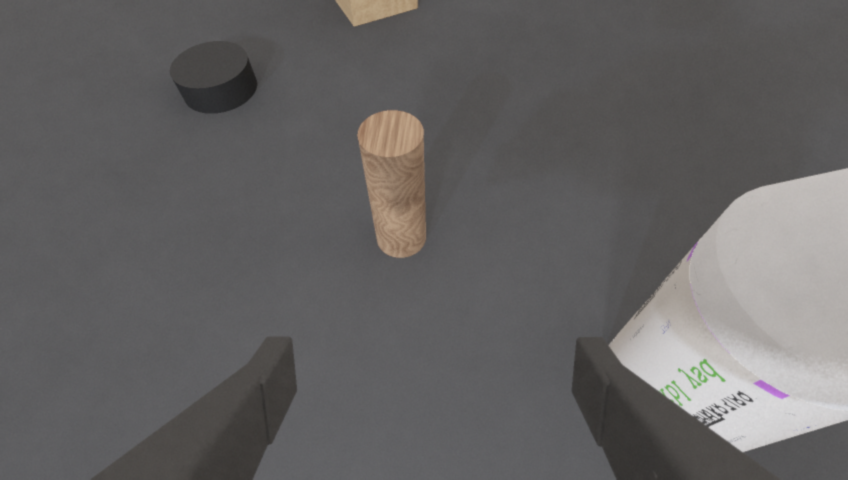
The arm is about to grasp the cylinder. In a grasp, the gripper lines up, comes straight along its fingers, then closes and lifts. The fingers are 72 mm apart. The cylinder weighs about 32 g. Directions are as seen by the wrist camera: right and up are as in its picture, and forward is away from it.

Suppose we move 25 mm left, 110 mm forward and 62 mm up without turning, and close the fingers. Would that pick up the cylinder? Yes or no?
Yes

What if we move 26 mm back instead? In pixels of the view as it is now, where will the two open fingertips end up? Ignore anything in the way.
(259, 399) and (615, 400)

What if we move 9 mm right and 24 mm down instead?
(331, 456) and (609, 458)

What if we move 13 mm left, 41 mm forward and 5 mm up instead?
(291, 318) and (498, 318)

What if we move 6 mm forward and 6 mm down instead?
(302, 380) and (566, 381)

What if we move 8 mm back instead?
(286, 372) and (583, 373)

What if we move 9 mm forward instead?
(303, 357) and (563, 357)

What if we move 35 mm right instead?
(428, 364) and (707, 365)

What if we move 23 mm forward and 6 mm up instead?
(315, 323) and (549, 324)
